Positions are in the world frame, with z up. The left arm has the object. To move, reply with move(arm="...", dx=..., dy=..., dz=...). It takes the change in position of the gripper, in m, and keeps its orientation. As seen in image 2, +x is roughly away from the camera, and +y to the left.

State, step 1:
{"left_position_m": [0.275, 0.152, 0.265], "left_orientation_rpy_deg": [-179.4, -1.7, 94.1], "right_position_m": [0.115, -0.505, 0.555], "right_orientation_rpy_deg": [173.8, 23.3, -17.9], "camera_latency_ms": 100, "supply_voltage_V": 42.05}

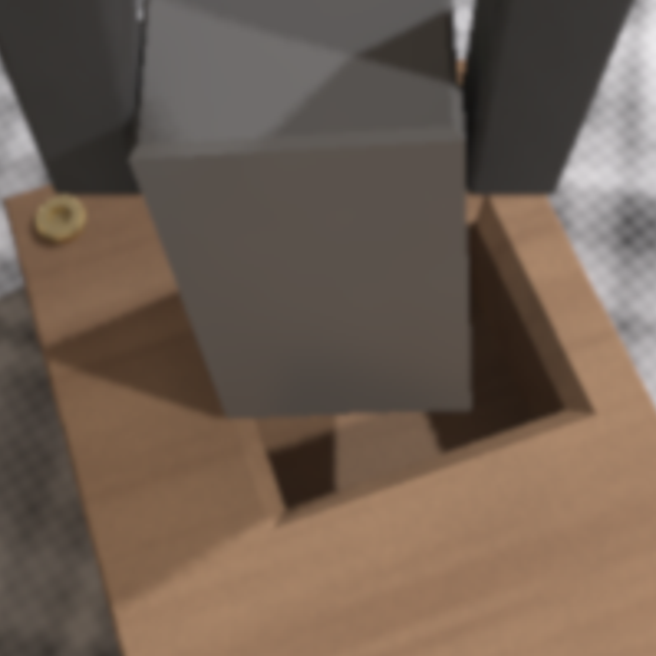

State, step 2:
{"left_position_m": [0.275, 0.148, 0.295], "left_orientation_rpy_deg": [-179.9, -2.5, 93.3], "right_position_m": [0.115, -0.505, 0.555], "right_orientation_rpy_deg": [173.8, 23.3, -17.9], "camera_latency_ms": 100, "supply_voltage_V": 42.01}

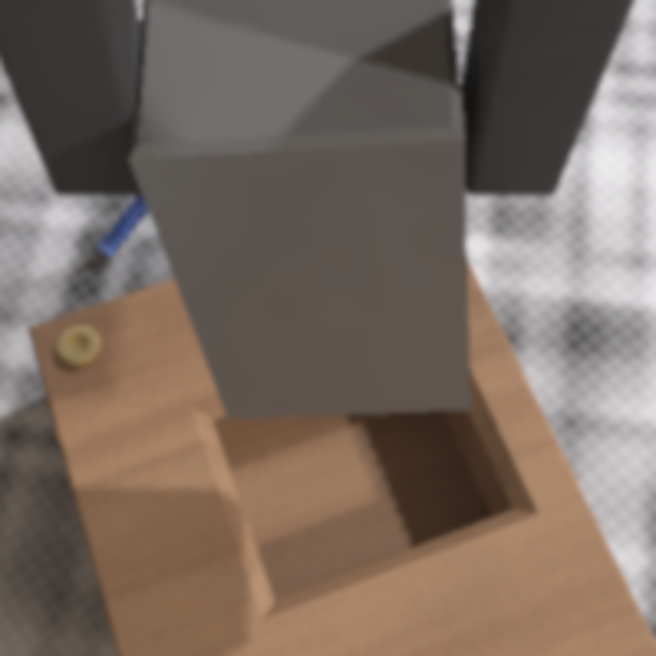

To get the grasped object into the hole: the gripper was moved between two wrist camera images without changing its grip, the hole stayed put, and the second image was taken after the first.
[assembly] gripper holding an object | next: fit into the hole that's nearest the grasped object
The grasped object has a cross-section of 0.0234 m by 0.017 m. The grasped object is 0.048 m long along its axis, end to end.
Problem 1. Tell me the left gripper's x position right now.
0.275 m
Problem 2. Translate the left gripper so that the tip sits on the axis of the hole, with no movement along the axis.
move(arm="left", dx=-0.001, dy=-0.001, dz=0.000)
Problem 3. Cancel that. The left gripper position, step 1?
[0.275, 0.152, 0.265]
